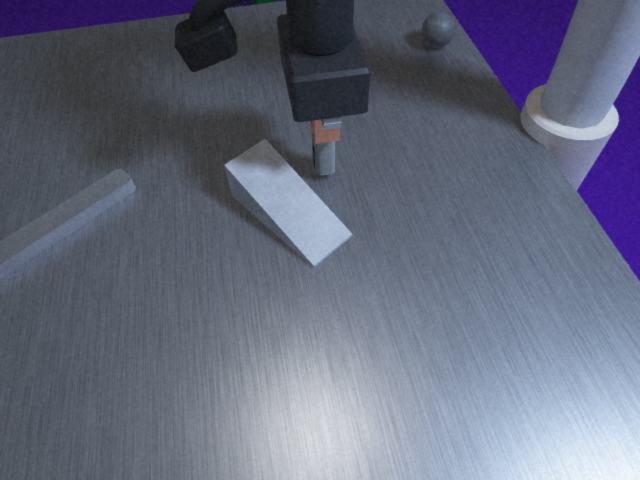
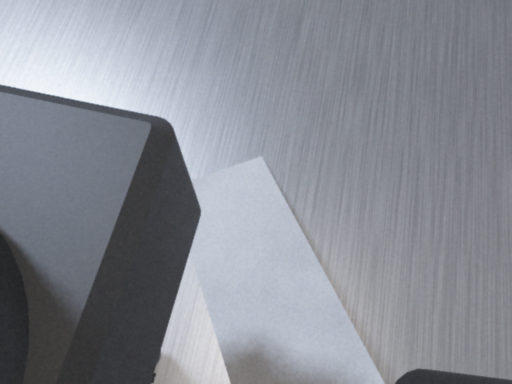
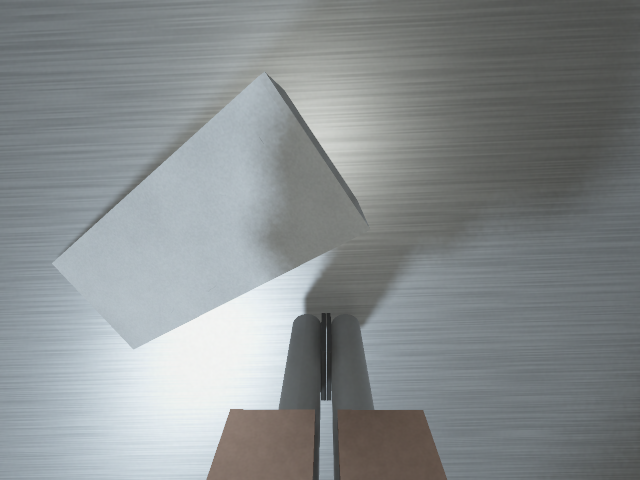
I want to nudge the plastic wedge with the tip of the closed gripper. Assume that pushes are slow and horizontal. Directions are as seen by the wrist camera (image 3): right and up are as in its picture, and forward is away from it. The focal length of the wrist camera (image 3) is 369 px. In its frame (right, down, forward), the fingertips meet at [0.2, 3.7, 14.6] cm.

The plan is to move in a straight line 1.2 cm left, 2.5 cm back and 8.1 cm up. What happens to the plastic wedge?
It slides, and turns counterclockwise by about 45° (seen from above).
